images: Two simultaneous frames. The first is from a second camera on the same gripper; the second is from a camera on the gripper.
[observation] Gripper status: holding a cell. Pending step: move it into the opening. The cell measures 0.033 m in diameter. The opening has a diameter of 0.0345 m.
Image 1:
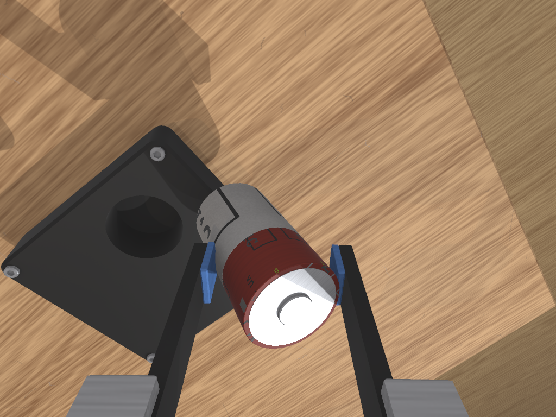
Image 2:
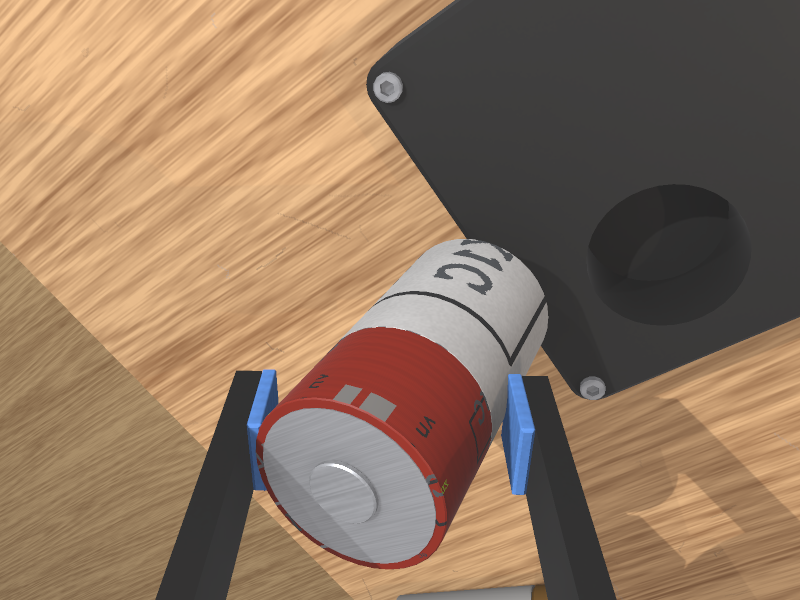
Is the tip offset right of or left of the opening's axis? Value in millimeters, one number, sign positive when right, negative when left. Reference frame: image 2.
-41.8
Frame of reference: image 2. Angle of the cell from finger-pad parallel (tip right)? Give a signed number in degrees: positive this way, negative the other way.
24
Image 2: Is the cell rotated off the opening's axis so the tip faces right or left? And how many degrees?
right, 13°
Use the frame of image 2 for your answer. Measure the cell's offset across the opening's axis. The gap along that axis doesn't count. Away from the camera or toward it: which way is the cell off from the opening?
away
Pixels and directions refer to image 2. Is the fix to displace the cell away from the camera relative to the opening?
No
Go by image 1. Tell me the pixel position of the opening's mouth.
[145, 228]
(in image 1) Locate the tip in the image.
[233, 217]
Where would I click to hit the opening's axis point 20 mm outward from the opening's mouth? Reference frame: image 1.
[138, 253]
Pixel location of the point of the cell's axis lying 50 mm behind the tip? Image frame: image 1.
[279, 286]
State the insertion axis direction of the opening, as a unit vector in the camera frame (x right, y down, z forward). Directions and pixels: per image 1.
[-0.18, -0.48, 0.86]
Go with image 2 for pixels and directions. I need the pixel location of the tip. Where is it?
[474, 307]
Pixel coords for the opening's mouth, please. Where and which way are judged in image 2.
[666, 258]
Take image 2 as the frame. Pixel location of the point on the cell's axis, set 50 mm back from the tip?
[376, 445]
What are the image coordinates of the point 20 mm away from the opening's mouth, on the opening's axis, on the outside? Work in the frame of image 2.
[680, 302]
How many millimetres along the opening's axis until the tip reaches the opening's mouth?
13.0 mm
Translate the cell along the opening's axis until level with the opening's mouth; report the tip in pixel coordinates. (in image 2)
[479, 280]
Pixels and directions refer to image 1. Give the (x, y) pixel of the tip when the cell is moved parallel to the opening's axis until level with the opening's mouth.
[231, 203]
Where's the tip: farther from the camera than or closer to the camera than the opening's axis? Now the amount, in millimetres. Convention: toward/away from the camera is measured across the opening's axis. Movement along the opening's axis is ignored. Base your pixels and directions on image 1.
closer, 16.3 mm
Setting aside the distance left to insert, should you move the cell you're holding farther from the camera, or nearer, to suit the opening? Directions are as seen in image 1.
Farther
